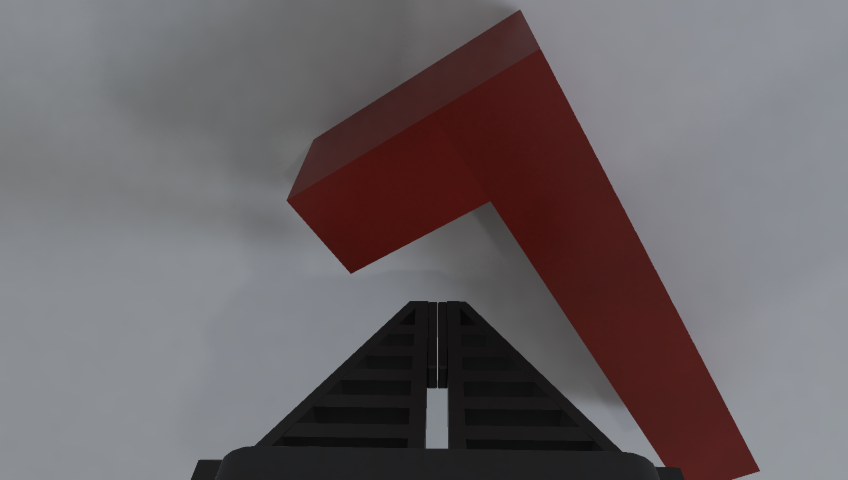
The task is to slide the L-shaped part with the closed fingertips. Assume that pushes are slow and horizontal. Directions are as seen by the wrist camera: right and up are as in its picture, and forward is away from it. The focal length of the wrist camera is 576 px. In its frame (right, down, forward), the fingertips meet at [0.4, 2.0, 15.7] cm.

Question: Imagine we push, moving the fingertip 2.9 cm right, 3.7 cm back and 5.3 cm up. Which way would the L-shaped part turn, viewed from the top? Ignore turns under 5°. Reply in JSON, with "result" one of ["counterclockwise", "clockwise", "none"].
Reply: {"result": "clockwise"}
